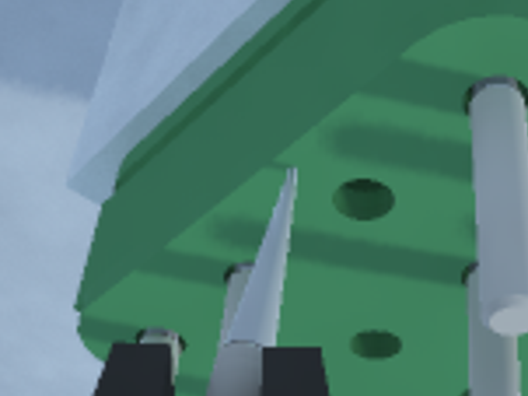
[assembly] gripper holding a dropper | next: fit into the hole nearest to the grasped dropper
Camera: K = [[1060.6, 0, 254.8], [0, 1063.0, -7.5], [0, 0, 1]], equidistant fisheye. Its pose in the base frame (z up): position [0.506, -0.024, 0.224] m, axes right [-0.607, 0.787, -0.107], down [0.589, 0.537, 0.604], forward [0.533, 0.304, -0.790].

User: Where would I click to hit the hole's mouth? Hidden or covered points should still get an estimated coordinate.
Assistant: (363, 200)

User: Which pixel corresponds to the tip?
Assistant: (293, 170)

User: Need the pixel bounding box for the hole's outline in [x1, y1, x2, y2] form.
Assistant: [332, 178, 394, 220]

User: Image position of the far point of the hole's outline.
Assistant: (361, 220)

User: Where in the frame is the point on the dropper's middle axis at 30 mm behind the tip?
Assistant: (255, 325)

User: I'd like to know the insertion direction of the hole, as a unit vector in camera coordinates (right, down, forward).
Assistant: [0.11, -0.60, 0.79]

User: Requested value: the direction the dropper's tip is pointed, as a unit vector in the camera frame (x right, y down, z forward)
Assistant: [0.20, -0.59, 0.78]

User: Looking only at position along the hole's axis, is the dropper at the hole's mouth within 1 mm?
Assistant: yes

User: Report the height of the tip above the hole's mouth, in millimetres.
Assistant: 0 mm

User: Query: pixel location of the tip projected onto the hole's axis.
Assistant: (363, 201)

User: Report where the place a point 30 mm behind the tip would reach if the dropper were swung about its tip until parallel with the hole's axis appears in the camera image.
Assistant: (275, 328)

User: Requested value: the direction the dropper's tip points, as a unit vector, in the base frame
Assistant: [-0.05, 0.08, -1.00]

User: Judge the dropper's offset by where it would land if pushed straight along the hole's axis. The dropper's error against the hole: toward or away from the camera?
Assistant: Toward

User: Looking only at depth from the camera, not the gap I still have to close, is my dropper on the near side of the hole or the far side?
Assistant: It's on the near side.

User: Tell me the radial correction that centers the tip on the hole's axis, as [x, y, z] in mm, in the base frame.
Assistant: [-2.1, 12.7, 0.0]

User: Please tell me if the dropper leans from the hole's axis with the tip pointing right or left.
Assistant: right

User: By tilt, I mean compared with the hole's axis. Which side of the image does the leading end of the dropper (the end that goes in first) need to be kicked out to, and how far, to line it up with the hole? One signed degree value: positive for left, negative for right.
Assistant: 5°

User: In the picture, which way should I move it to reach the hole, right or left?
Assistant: right

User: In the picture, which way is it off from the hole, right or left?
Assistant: left

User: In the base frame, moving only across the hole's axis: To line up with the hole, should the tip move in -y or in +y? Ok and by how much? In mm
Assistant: +y, 13 mm

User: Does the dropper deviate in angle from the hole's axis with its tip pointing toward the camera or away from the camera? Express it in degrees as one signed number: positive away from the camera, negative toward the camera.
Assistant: 0
